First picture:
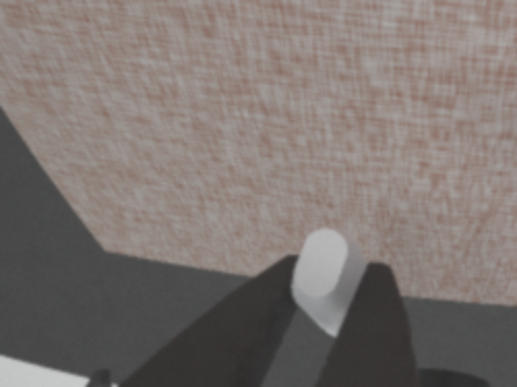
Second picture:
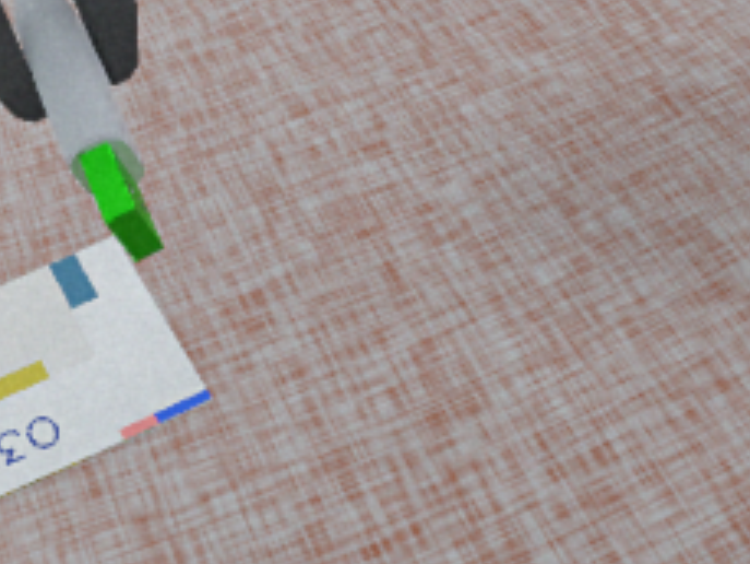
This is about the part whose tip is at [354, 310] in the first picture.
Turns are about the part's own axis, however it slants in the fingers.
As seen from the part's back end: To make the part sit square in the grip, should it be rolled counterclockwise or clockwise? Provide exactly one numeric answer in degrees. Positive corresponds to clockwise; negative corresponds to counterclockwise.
-13
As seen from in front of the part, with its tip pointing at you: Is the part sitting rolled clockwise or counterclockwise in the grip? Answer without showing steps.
Counterclockwise
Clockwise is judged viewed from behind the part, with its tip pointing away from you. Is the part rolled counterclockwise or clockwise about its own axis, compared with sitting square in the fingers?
Clockwise
